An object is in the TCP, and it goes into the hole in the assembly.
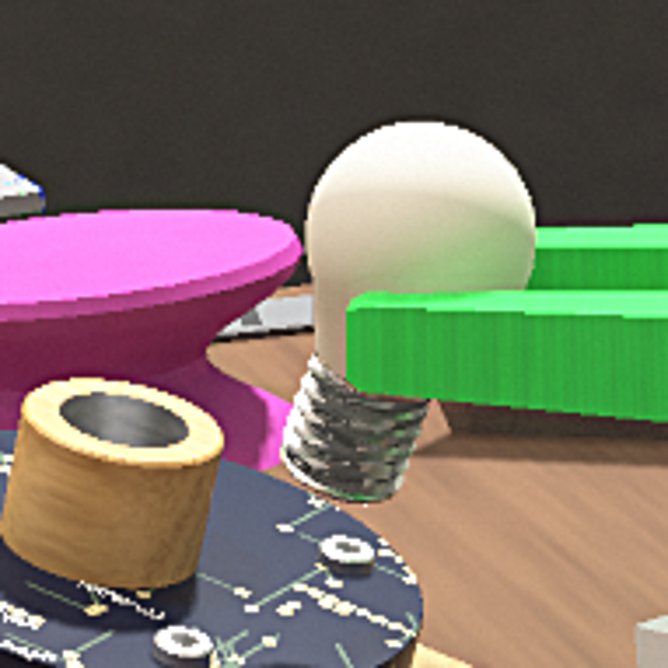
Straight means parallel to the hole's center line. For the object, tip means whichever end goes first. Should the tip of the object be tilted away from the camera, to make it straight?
No
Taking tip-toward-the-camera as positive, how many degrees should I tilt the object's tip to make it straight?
6 degrees
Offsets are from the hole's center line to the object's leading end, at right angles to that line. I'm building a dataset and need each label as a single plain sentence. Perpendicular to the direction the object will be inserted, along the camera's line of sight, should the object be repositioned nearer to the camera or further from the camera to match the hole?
It should be repositioned further from the camera.
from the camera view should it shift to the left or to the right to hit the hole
to the left
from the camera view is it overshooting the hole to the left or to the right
to the right
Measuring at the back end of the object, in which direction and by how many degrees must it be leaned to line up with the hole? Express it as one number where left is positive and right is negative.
+6°
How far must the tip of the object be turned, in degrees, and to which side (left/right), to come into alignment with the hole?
6 degrees, right
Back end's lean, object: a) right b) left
a
